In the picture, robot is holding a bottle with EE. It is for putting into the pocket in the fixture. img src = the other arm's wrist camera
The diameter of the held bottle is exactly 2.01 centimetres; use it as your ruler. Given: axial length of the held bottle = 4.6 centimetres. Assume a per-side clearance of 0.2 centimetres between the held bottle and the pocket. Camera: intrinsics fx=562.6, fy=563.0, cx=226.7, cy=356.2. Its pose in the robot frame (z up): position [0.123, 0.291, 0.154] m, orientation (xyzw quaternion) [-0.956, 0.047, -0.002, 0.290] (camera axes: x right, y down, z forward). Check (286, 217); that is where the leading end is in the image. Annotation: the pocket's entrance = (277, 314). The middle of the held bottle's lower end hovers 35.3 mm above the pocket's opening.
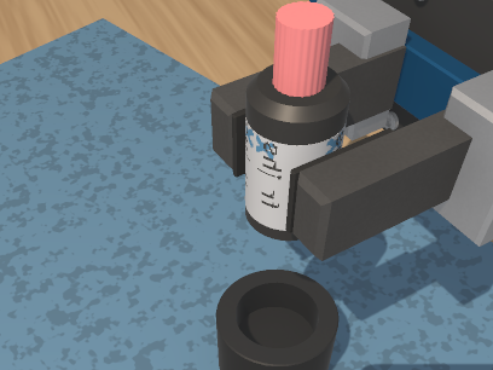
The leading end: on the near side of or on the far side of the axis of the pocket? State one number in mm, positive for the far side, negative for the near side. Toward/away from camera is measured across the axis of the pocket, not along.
1.9
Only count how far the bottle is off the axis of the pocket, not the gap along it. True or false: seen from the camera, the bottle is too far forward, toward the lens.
False
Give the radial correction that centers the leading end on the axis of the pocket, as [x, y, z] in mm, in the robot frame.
[-0.8, -1.7, 0.0]
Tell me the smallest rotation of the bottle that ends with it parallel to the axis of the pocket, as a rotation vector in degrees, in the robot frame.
[0, 0, 0]
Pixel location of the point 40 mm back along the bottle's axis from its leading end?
(302, 47)
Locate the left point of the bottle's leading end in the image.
(253, 215)
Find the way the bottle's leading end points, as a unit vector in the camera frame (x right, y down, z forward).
[0.02, 0.56, 0.83]
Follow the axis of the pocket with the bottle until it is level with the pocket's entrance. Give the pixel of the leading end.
(279, 309)
